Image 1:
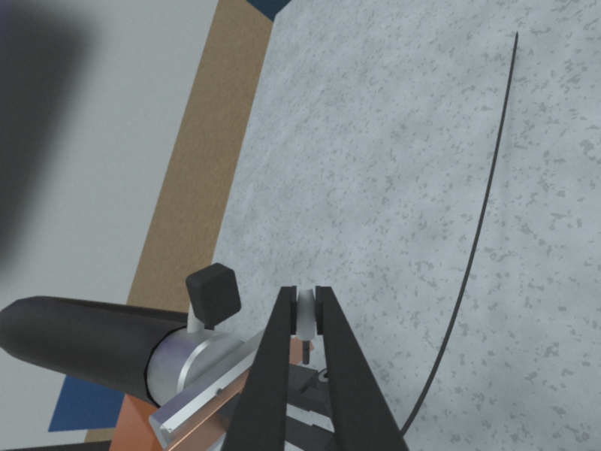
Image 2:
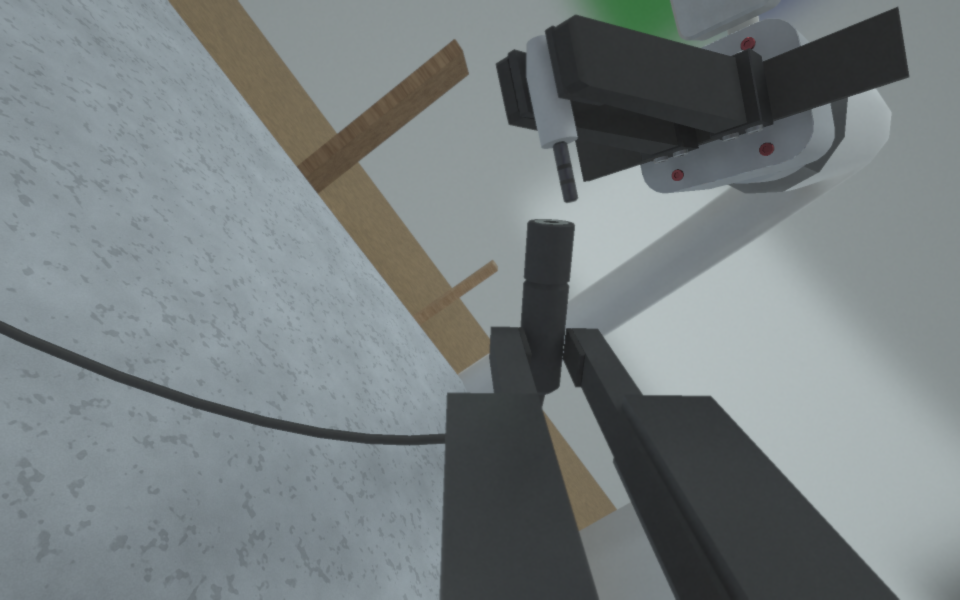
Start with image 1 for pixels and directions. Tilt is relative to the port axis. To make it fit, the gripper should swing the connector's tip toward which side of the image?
Right
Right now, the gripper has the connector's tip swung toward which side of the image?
Left
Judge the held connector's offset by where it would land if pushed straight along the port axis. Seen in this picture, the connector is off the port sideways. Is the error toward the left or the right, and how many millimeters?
Toward the left, 7.4 mm
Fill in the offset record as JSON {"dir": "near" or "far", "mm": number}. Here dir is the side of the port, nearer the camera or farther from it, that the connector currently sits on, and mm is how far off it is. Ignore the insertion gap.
{"dir": "far", "mm": 6.0}
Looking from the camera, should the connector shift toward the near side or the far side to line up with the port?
Near side
